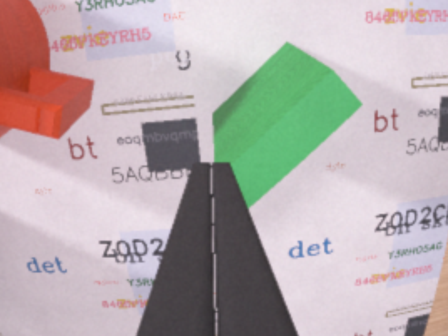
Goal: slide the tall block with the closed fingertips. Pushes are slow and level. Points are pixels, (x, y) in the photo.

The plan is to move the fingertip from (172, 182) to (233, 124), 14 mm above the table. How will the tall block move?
It slides along with almost no turn.
